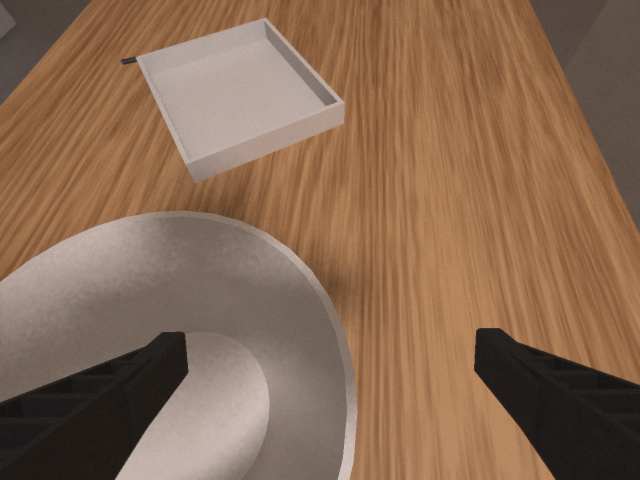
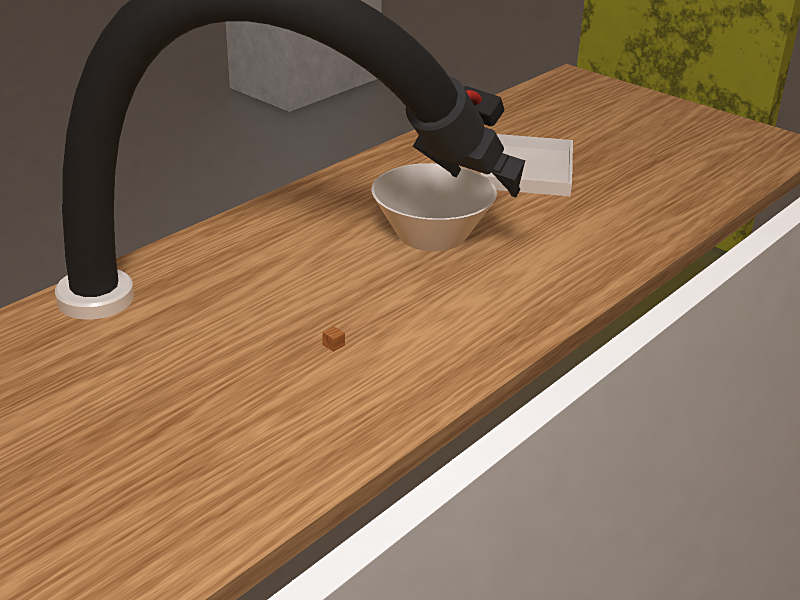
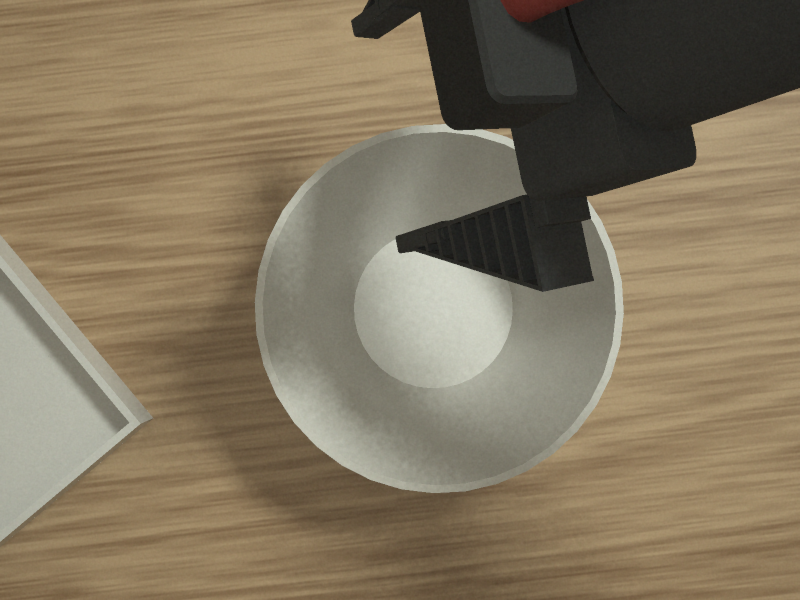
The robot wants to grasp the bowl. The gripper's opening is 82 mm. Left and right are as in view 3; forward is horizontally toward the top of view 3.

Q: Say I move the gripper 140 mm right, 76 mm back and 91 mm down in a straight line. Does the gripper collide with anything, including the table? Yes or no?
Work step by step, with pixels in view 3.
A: Path of the gripper's tip: (386, 136) to (657, 320)
Height above the table: 97 mm to 6 mm
After 89 mm, a finger hits the bowl at (612, 344).
Answer: Yes
